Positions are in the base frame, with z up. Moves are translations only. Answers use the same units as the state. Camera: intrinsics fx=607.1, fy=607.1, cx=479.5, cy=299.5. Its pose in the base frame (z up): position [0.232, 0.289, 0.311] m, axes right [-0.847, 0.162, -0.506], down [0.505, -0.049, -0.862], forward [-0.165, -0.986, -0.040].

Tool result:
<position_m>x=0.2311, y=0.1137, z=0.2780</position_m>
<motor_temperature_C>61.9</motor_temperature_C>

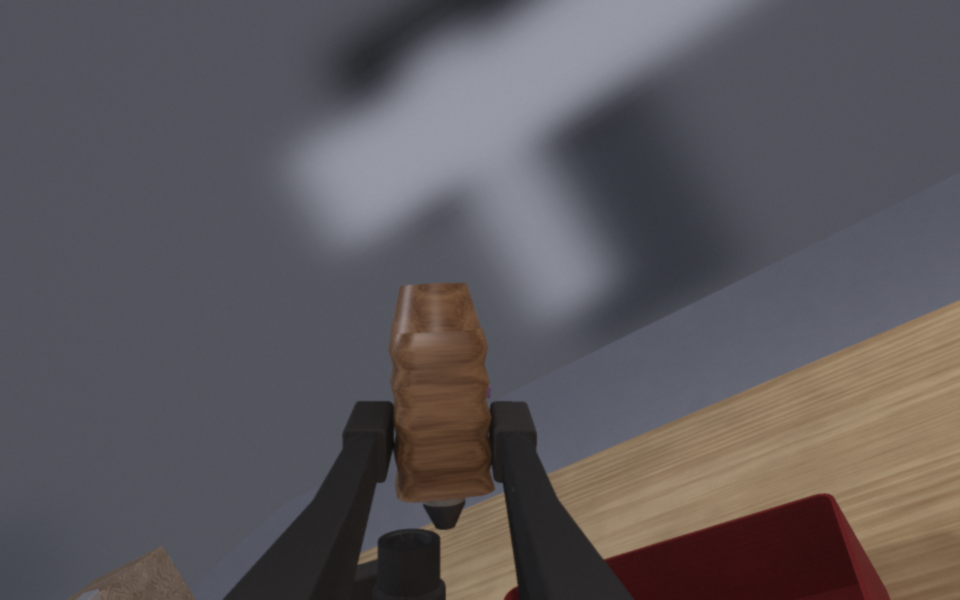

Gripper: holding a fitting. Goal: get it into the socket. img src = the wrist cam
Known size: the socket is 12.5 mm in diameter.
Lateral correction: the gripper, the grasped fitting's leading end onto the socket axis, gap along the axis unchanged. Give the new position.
x=0.2394, y=0.1059, z=0.2830
